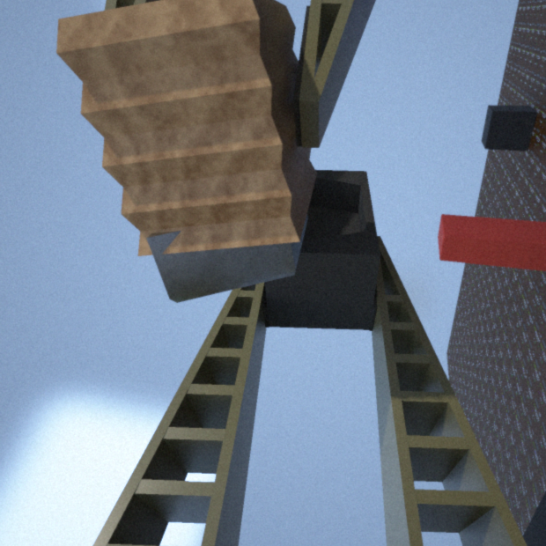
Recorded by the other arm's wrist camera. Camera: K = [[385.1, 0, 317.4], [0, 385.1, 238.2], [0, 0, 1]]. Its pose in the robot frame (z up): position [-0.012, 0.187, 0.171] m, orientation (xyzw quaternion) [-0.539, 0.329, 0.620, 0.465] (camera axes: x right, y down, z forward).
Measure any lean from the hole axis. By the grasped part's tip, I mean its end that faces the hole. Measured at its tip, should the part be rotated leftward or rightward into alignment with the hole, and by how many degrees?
Leftward, 8.3°

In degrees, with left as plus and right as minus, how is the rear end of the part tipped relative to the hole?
+8.3°

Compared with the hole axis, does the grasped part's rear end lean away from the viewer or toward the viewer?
away

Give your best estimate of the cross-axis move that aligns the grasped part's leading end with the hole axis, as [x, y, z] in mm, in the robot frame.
[6.4, 25.4, -7.9]

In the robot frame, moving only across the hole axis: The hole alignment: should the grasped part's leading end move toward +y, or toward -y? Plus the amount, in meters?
+y, 0.025 m

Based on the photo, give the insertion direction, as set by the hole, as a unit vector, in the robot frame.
[-0.96, 0.26, 0.06]

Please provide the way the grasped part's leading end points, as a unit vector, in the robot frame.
[-0.98, 0.13, -0.13]

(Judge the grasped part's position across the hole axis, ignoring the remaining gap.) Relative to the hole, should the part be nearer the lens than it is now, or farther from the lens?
Farther

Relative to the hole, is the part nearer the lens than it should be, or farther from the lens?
Nearer

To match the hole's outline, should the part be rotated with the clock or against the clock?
against

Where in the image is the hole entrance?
[322, 205]

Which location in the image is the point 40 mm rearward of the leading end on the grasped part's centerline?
[195, 11]

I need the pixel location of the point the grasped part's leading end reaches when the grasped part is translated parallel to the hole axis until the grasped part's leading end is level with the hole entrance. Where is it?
[255, 267]
